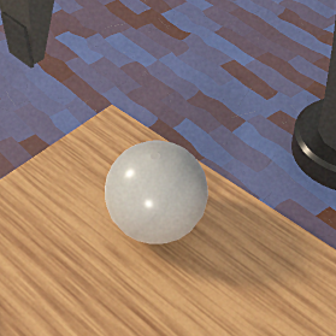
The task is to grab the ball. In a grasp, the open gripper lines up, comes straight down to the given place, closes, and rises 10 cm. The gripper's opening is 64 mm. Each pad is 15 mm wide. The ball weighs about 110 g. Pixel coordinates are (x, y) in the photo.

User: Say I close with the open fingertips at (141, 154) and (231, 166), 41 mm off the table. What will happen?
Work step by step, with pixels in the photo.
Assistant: Way in: a finger hits the ball at (137, 144).
Answer: A finger hits the ball on the way in.
